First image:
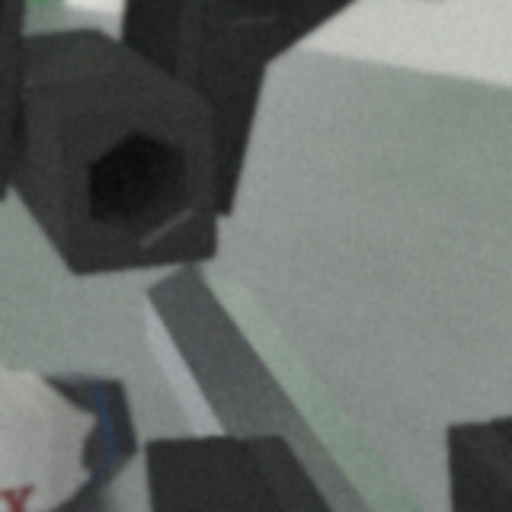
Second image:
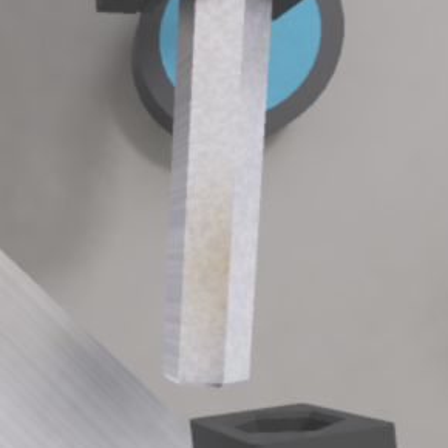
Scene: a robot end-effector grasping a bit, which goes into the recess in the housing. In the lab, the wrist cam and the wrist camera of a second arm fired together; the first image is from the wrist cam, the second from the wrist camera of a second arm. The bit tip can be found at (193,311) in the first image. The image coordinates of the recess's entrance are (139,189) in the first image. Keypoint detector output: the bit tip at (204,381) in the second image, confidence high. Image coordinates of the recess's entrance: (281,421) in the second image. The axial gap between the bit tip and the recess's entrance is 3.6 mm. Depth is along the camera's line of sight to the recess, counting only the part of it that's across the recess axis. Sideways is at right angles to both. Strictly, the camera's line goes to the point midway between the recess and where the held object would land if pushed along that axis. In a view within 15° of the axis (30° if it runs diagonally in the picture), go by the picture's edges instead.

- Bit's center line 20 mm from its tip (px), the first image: (252,402)
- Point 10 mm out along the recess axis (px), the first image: (177,226)
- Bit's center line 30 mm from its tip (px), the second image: (217,121)
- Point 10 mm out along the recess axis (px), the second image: (271,325)
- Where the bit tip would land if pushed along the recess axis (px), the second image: (207,410)
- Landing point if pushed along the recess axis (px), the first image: (179,295)
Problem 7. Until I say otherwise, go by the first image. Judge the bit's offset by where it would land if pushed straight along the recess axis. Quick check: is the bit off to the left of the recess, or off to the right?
It's off to the right.
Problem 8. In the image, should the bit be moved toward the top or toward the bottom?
Top
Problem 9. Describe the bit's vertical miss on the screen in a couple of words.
Too far down
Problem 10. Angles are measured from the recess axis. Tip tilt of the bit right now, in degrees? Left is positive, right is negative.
-8°
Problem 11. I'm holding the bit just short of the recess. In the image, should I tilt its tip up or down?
Up
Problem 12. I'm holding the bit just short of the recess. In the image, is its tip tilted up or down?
Down
